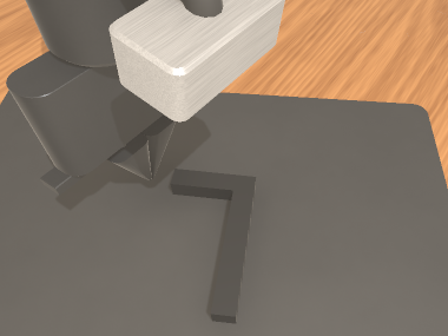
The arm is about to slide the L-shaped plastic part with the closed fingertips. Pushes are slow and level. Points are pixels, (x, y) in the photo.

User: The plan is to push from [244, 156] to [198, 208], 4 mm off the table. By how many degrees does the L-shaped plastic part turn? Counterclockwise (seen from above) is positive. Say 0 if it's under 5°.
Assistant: 21
